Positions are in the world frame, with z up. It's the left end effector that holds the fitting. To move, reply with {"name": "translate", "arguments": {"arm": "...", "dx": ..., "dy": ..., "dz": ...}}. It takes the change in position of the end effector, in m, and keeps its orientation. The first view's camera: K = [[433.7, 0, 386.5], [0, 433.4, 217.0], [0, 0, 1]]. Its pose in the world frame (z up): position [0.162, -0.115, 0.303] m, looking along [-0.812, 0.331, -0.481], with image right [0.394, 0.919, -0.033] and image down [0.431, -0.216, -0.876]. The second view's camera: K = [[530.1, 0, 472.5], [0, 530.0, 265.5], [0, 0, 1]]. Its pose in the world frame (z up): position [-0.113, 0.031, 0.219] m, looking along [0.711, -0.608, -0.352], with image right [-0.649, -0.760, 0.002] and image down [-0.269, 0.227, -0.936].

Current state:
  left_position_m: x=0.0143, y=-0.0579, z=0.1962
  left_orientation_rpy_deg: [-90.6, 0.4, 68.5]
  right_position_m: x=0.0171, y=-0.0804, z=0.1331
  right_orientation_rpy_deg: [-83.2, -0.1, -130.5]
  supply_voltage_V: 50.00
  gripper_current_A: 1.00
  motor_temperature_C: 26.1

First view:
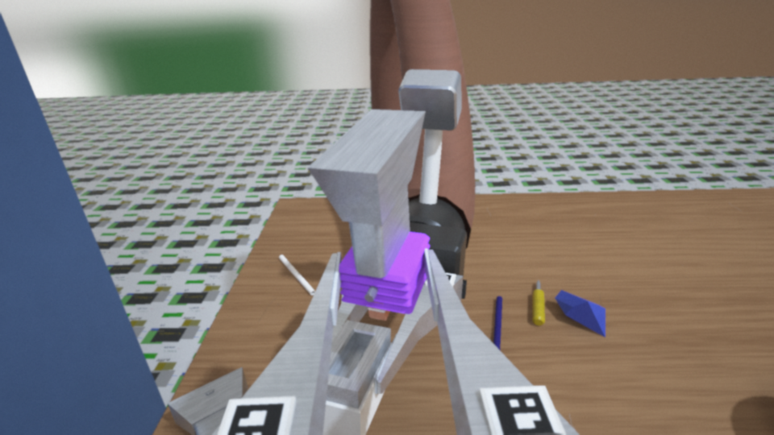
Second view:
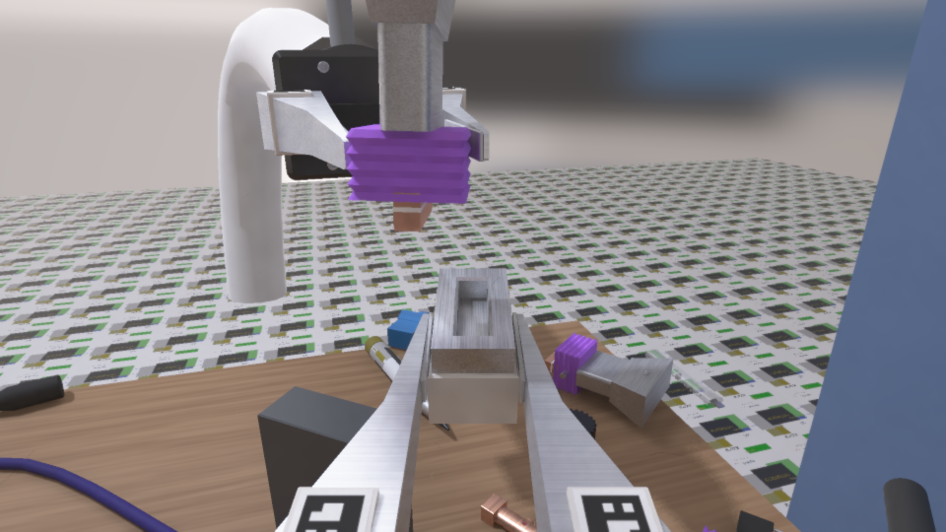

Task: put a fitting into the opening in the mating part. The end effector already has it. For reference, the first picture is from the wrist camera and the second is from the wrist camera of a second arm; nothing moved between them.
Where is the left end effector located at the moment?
x=0.0143, y=-0.0579, z=0.1962
